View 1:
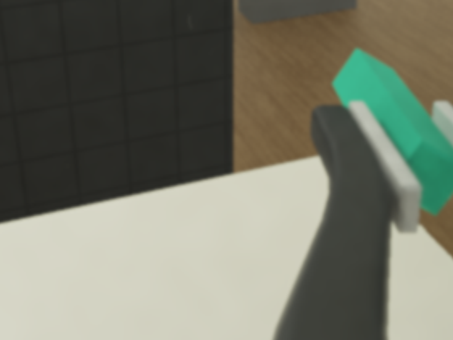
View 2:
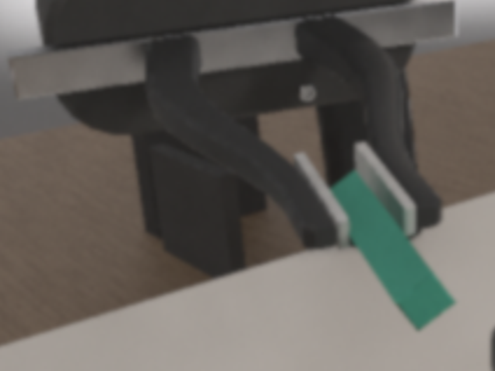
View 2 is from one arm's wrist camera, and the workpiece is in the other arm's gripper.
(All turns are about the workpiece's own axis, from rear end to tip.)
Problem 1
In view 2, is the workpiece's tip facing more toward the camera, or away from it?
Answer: Toward
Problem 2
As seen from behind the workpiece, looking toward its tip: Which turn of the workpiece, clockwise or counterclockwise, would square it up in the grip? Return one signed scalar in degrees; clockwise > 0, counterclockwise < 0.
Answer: -30.7
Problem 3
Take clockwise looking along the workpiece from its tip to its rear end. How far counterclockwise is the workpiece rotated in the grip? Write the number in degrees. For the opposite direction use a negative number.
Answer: 30.7
